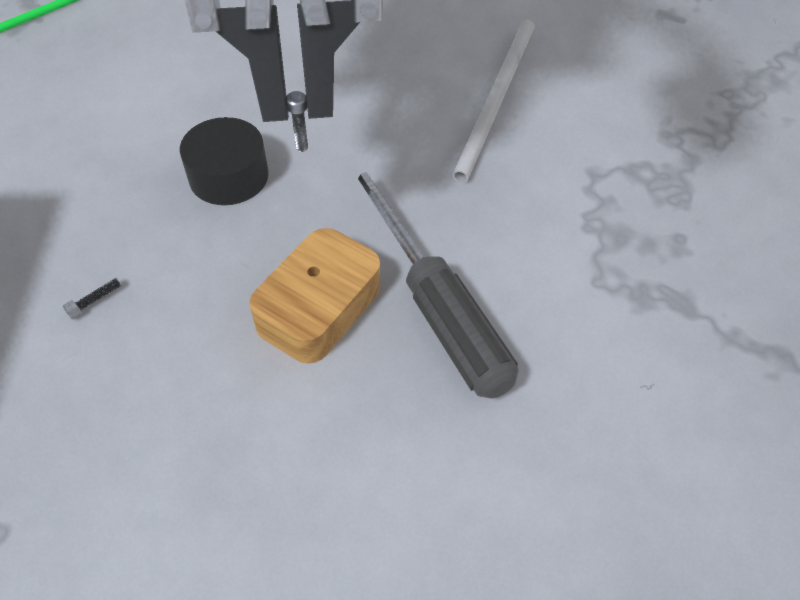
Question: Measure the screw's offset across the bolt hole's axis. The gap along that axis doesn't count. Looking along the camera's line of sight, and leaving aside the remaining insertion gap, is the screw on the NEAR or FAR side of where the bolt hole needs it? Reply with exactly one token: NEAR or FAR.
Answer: FAR
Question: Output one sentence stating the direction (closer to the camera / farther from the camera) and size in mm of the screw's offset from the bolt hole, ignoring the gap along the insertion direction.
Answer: The screw is 19.0 mm farther from the camera.
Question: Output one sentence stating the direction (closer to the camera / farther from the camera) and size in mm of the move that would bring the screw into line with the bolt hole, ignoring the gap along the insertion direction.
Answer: Move it 19.0 mm closer to the camera.
